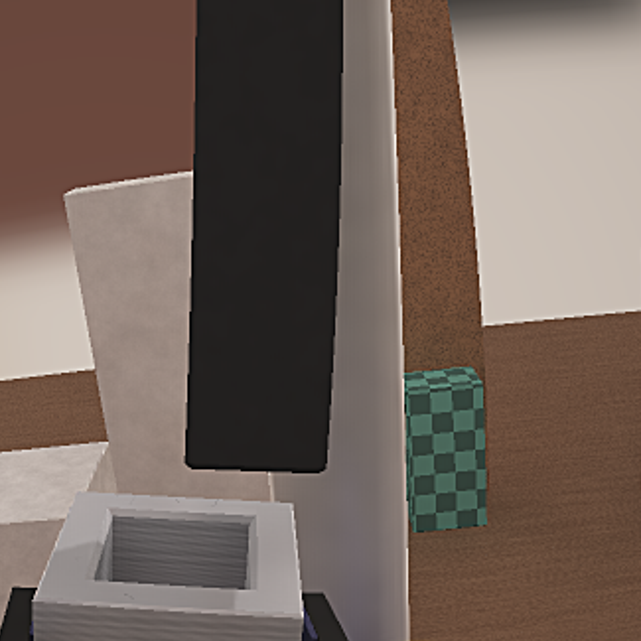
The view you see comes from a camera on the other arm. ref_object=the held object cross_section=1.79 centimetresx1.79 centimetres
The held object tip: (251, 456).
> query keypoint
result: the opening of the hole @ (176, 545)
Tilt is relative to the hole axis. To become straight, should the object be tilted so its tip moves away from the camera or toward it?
It should be tilted so its tip moves away from the camera.
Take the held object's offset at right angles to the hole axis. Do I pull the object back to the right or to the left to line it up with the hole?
left
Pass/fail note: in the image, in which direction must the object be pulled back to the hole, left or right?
Left
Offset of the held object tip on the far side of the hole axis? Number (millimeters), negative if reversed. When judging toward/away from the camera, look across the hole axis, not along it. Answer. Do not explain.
2.5
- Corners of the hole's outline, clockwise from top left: (112, 510), (250, 518), (250, 586), (92, 576)
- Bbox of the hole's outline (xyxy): [92, 510, 250, 586]
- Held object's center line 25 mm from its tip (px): (260, 269)
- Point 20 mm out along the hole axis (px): (181, 408)
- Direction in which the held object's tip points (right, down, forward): [-0.02, 0.98, 0.21]
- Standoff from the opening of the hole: 12.7 mm
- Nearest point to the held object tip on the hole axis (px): (179, 460)
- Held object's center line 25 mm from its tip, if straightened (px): (261, 273)
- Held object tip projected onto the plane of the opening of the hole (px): (246, 541)
